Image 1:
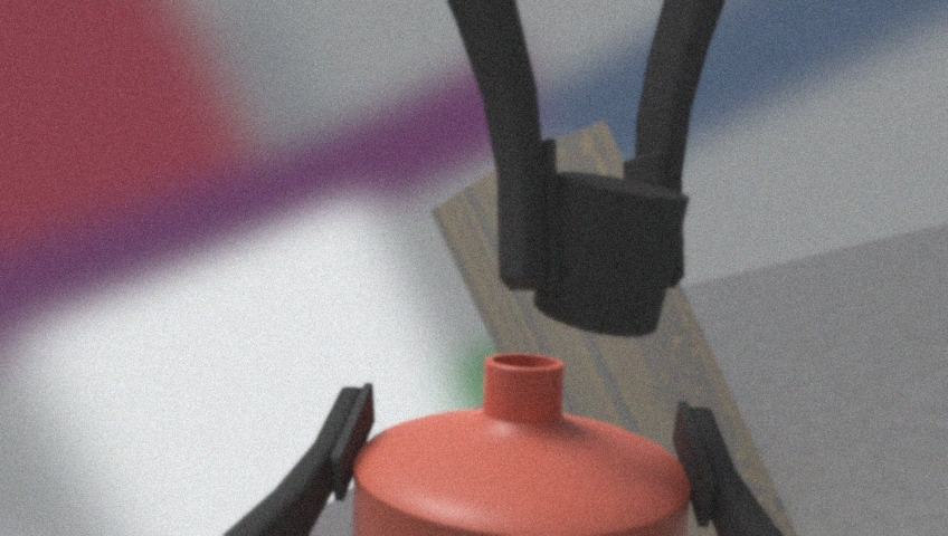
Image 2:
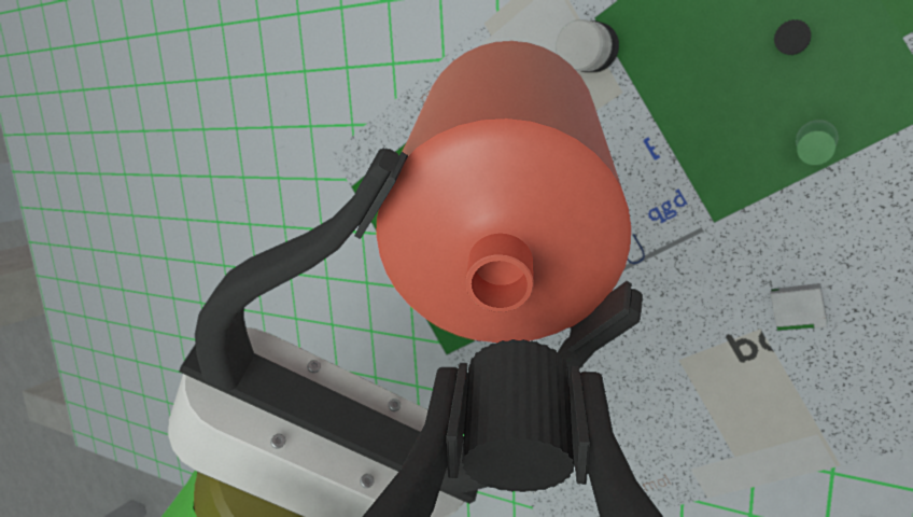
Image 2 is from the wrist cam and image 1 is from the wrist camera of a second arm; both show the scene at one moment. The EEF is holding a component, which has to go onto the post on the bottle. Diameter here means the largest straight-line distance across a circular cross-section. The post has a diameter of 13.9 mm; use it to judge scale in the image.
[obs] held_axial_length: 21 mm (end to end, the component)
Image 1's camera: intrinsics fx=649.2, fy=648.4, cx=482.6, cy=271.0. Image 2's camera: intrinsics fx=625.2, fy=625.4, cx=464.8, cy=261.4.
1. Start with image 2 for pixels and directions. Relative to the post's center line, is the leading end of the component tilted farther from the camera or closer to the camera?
closer
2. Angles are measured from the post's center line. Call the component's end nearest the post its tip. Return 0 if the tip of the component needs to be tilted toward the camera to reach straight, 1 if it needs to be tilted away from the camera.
1
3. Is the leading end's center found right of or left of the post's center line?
right
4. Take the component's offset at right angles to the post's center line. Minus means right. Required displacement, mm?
4 mm
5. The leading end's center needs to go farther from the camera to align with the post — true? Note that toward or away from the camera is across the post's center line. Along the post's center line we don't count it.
no
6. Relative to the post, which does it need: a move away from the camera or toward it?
toward
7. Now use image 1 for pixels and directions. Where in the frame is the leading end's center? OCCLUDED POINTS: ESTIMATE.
(594, 312)
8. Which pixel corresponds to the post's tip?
(524, 360)
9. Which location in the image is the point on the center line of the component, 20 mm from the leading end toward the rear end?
(621, 188)
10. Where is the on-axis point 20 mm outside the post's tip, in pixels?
(529, 246)
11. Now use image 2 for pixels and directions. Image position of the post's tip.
(499, 284)
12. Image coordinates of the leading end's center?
(518, 370)
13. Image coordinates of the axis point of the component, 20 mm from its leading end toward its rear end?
(517, 463)
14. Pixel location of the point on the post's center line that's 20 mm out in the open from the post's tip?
(495, 346)
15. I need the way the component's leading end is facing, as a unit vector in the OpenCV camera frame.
[0.06, -0.70, 0.71]
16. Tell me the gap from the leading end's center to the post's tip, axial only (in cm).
1.0 cm
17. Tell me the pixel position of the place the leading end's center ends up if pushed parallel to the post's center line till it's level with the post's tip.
(518, 338)
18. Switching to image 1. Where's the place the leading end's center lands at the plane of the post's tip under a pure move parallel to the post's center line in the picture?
(591, 375)
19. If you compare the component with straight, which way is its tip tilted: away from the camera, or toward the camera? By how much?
Away from the camera, 11 degrees
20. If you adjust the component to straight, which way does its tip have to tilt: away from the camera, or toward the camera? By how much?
Toward the camera, 11 degrees
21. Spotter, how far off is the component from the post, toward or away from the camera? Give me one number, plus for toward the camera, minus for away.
+9 mm
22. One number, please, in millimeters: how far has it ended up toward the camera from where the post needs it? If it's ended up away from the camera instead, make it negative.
+9 mm
